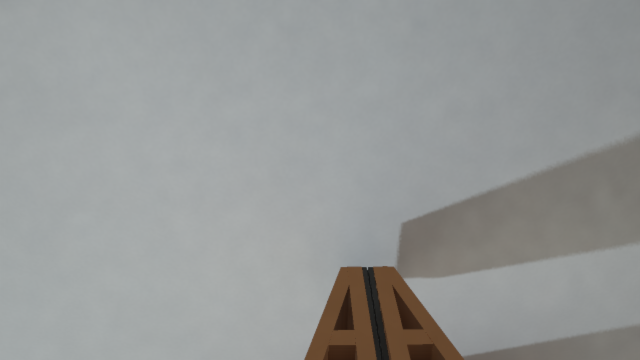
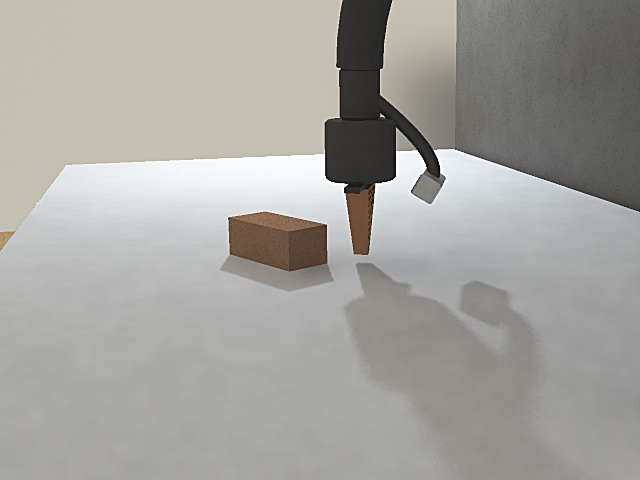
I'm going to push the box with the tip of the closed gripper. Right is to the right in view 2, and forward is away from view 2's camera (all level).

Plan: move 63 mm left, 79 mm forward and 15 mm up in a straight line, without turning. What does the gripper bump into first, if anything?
Nothing
